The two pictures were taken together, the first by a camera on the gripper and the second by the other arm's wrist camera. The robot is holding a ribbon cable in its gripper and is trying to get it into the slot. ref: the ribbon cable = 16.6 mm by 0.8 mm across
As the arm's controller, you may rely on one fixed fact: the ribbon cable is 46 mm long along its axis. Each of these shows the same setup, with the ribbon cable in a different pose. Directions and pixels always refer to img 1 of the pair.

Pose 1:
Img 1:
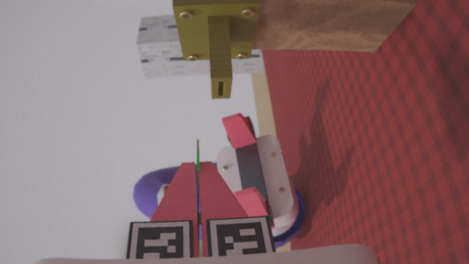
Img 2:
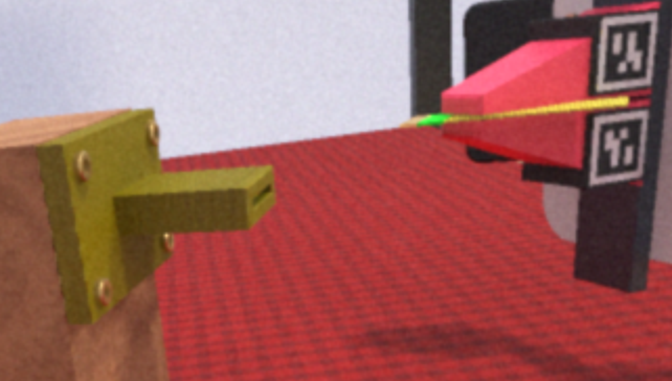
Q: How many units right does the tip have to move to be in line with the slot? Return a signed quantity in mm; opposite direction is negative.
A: 10

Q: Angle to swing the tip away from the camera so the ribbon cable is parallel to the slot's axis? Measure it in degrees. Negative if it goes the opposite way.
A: 7.1

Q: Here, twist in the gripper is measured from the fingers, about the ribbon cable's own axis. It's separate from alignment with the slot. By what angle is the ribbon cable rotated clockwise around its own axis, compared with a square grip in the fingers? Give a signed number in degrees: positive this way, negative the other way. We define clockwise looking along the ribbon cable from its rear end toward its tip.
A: -0.3

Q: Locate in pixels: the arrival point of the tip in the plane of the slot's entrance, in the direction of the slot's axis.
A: [195, 64]

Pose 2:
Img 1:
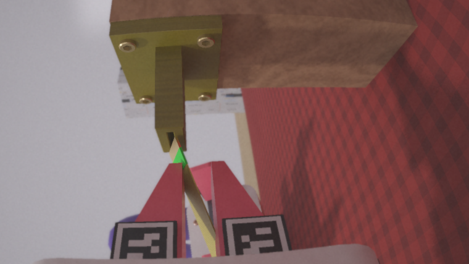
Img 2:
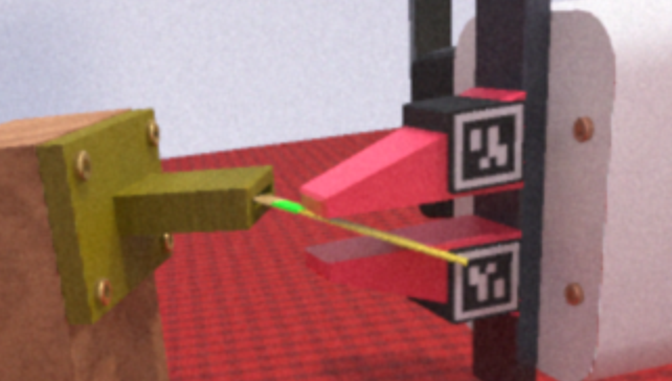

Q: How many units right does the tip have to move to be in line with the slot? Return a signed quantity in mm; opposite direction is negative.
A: 0

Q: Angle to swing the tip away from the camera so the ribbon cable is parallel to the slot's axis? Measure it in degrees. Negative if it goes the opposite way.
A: 1.2

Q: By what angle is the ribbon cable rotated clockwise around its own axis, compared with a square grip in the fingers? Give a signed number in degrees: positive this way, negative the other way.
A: 12.7

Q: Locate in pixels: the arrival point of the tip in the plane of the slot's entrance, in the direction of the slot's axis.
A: [172, 143]

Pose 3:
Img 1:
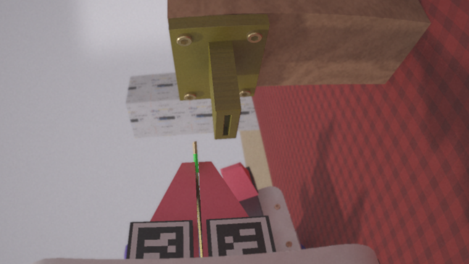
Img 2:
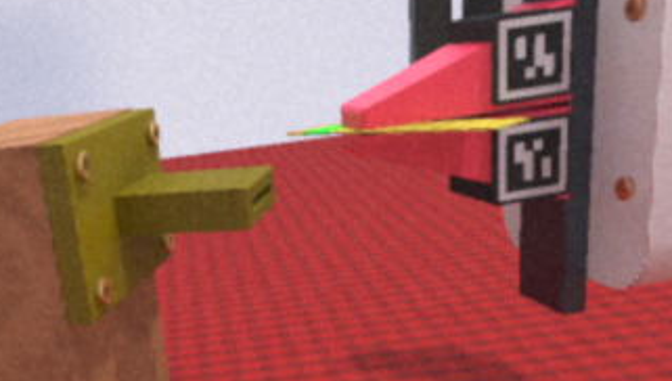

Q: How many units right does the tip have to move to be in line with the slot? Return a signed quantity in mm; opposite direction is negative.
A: 12

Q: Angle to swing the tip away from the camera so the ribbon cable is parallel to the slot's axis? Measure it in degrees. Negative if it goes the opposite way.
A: 20.8

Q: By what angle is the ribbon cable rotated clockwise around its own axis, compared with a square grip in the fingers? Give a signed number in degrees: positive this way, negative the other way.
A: 2.7

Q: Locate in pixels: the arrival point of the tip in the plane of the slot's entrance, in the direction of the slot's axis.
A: [193, 118]
